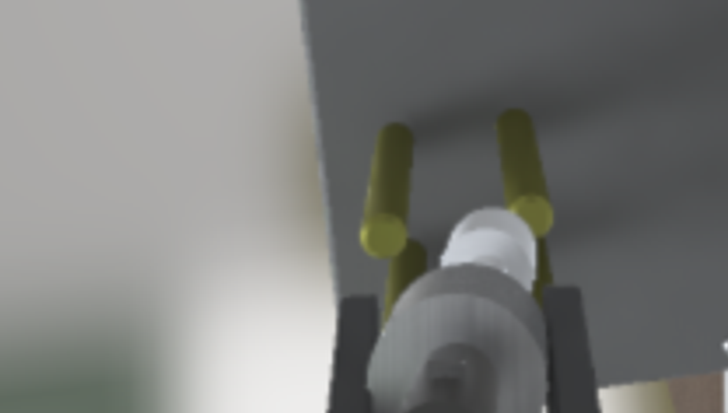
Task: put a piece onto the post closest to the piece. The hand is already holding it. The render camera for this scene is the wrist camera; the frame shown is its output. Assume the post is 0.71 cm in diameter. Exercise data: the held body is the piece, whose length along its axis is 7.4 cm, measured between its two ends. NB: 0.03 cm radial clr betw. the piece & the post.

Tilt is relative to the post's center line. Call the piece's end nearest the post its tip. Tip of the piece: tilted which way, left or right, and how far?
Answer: 4.6° to the right

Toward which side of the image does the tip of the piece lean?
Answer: Right

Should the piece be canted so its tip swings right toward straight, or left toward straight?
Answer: Left

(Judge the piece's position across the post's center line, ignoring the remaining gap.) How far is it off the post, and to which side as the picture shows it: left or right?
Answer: 6.3 mm to the left

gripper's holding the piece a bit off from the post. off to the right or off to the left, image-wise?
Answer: to the left

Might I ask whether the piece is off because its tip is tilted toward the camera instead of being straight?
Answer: No

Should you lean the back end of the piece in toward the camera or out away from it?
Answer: away

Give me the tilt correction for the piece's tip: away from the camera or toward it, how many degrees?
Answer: Toward the camera, 9.5°
